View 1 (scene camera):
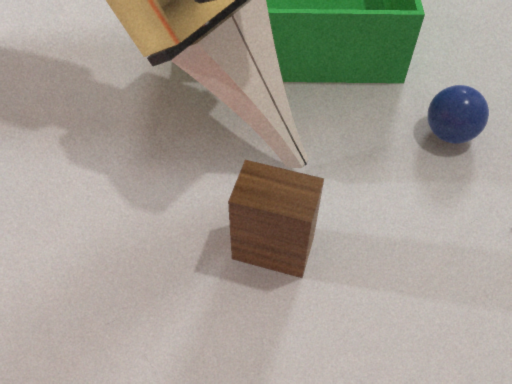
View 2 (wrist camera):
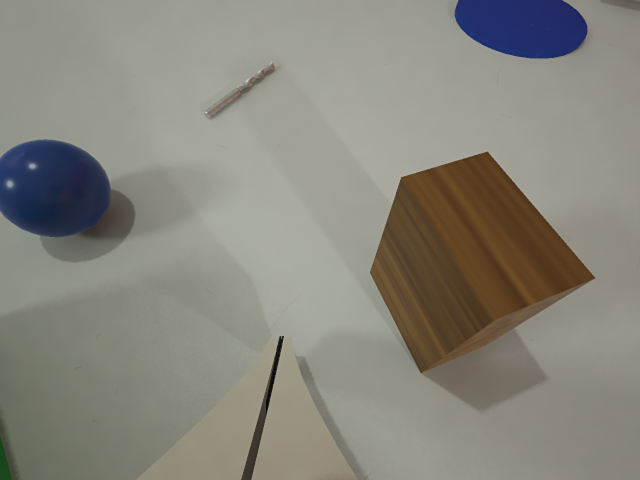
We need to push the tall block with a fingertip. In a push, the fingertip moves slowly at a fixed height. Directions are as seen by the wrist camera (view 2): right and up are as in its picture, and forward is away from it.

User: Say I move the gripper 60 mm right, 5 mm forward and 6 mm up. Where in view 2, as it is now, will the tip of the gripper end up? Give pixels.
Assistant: [446, 334]

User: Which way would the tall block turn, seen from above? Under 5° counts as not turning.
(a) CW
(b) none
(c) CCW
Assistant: c

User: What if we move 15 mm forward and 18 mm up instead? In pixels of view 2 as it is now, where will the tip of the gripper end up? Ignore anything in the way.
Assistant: [286, 298]

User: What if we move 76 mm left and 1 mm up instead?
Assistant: [66, 353]

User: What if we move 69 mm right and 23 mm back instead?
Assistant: [512, 382]
